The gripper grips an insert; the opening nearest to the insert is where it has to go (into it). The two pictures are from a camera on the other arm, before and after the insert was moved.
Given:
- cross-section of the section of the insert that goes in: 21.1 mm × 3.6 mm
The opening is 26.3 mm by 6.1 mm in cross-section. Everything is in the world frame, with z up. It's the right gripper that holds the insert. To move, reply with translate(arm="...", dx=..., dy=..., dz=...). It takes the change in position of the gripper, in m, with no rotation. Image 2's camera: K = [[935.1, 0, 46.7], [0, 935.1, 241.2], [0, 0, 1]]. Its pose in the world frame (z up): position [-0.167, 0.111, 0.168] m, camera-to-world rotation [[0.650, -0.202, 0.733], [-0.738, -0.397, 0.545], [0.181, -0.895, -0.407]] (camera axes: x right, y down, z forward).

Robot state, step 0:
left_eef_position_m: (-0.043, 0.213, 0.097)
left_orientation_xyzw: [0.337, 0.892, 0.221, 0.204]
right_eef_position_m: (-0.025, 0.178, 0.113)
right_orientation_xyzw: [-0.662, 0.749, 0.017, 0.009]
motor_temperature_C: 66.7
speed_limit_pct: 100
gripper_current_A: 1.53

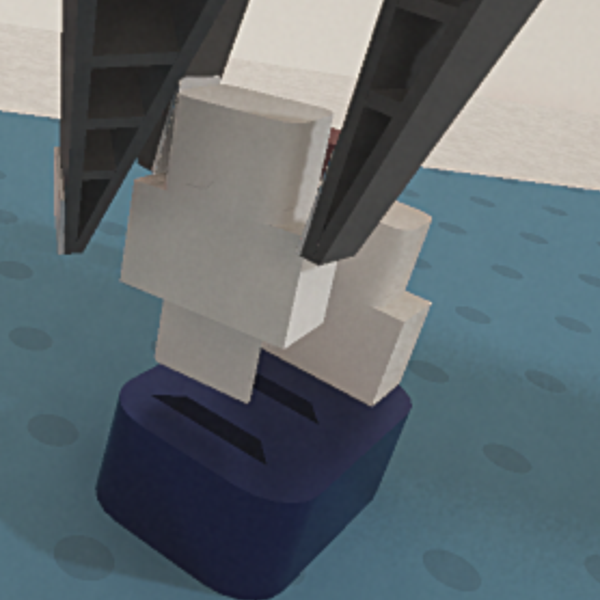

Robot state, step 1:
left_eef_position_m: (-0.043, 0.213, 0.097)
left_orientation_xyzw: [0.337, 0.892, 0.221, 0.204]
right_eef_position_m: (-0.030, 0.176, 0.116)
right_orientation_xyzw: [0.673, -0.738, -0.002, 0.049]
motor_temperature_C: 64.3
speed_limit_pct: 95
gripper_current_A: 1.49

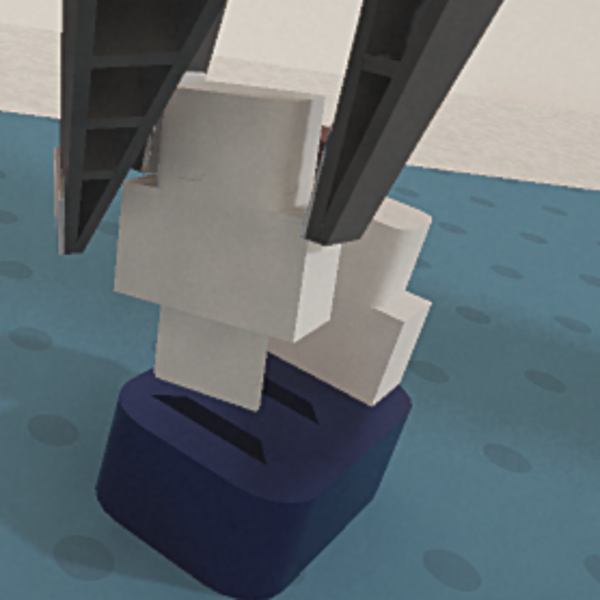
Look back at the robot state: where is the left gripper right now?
(-0.043, 0.213, 0.097)
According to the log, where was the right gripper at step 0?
(-0.025, 0.178, 0.113)
